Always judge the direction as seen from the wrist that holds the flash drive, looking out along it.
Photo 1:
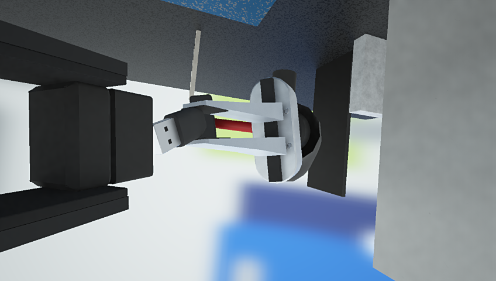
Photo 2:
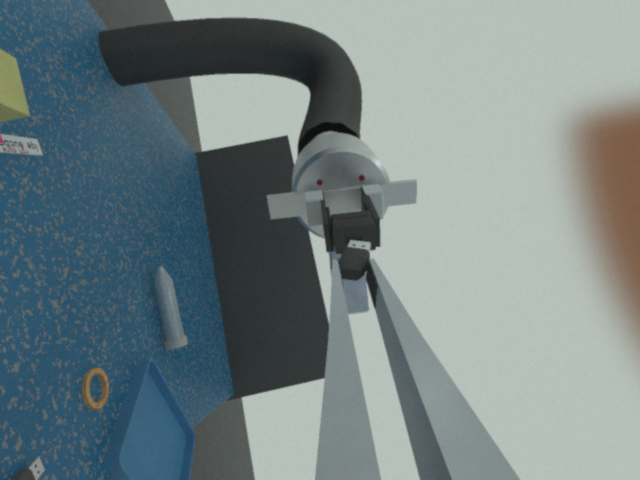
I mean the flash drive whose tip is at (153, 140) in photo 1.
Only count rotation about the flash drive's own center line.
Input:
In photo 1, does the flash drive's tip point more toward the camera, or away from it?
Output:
toward
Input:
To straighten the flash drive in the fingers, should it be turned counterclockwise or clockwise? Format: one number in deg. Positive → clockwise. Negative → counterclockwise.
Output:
0
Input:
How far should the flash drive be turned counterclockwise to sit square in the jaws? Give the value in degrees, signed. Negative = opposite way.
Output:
0
